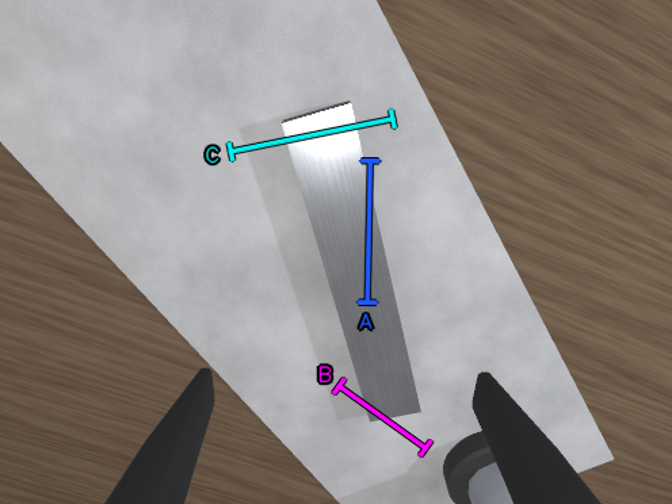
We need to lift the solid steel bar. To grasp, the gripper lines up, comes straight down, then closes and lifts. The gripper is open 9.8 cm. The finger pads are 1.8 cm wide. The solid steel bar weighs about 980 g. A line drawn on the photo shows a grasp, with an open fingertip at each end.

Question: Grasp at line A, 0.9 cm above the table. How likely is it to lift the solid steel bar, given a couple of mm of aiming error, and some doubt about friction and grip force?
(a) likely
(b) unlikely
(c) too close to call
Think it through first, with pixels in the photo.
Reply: Open fingertips: [370, 161] and [367, 302]
Way in: a finger hits the solid steel bar at [359, 159].
Answer: b
